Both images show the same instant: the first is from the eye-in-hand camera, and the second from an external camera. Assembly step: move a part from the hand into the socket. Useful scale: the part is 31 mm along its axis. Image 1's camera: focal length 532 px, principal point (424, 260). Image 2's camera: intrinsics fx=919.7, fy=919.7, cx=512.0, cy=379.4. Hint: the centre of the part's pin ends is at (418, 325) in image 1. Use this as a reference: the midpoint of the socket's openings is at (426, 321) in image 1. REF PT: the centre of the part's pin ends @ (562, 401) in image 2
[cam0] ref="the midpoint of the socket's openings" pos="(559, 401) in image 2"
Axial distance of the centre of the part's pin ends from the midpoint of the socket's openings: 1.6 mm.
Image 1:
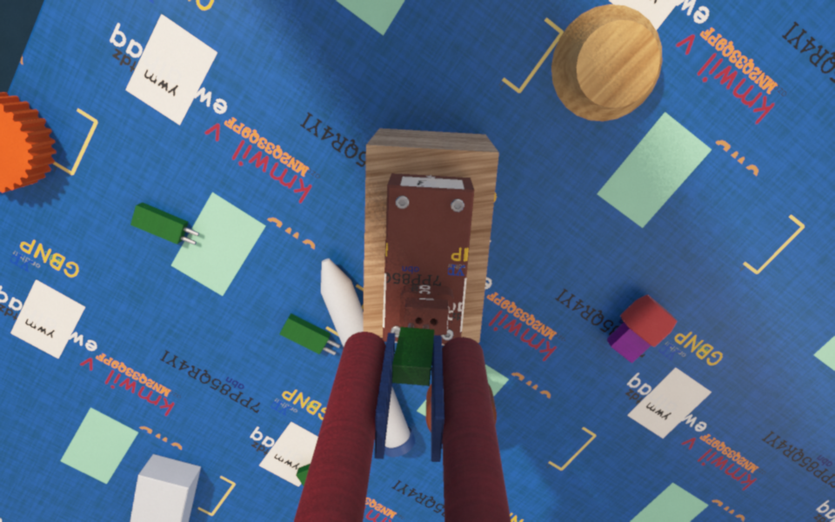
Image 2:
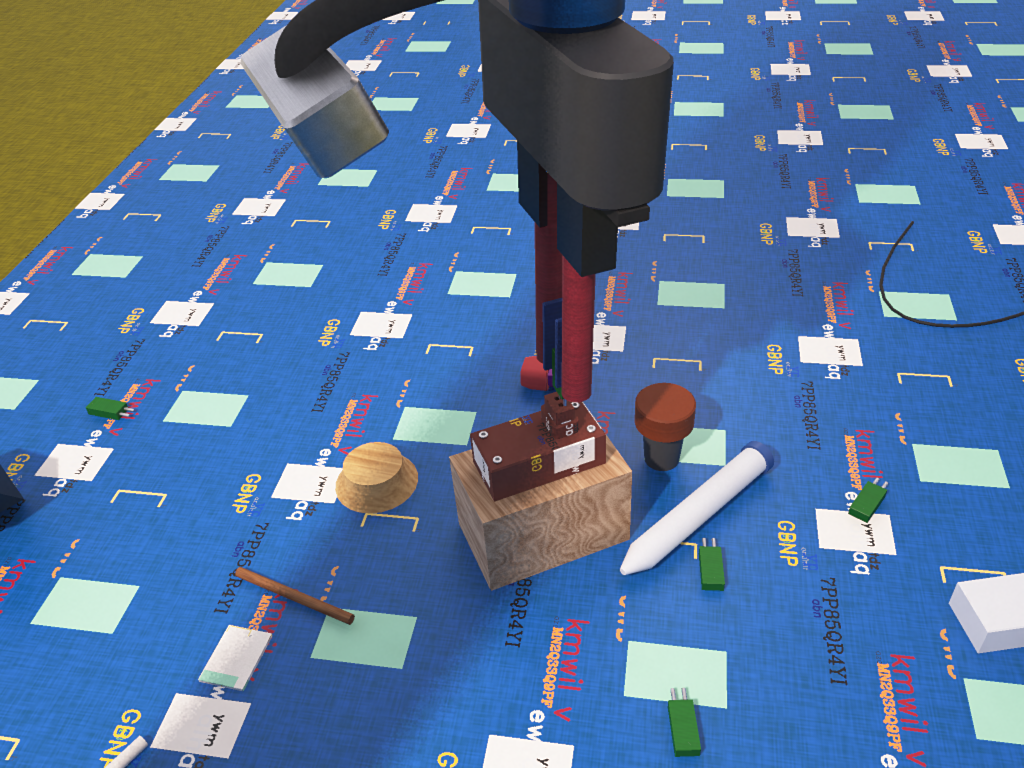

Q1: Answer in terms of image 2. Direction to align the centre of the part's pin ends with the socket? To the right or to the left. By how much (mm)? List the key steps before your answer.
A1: Tip at (562, 401), socket at (559, 401)
Gap along the axis ≈ 1.6 mm
Pushed straight in, it lands at (563, 403)
Its miss has a component of 3.8 px to the right
Scale that way ≈ 2.04 px/mm
Offset = 3.8 / 2.04 = 1.9 mm
Final answer: Left, 1.9 mm

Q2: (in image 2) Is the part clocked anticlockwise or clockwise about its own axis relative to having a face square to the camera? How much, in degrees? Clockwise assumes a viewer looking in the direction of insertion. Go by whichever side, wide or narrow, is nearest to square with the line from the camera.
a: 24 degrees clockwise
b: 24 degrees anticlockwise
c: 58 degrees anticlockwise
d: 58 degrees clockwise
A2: b

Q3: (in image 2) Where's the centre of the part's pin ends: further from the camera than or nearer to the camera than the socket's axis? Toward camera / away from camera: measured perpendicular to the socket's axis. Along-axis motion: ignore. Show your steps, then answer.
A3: Image 2: tip at (562, 401), socket at (559, 401)
Image 1: tip at (418, 325), socket at (426, 321)
Let g be the gap along the axis, d the offset away from image 2's camera, and s the offset to the right in image 2
s ≈ 1.9 mm
In image 2 it looks -0.1 mm out along the axis: 0.74 g + 0.67 d = -0.1
In image 1 it looks -2.5 mm across the axis (right is positive): 0.91 d - 0.42 s = -2.5
Solving: g = 1.6 mm, d = -1.9 mm
Final answer: Nearer
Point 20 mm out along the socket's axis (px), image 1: (425, 351)
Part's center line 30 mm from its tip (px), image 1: (411, 373)
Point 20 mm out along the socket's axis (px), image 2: (557, 370)
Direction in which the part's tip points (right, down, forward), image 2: [0.04, 0.73, 0.68]
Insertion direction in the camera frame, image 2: [0.06, 0.76, 0.65]
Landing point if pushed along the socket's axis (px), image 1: (418, 323)

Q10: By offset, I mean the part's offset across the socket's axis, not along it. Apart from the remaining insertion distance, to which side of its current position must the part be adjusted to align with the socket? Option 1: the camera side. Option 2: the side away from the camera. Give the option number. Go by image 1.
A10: 1

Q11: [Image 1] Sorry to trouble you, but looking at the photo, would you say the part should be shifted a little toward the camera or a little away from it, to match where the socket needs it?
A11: toward
